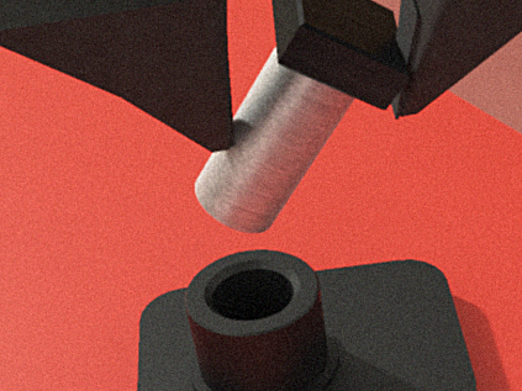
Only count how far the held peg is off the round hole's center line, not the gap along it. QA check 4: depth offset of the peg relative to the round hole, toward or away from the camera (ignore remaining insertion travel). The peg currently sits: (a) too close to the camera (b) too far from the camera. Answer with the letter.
a
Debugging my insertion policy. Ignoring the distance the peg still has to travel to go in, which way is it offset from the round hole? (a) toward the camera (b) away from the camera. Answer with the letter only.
a
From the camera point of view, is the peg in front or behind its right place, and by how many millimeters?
In front, 6.9 mm
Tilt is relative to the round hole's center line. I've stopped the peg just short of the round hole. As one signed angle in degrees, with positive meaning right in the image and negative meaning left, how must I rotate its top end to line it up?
-33°
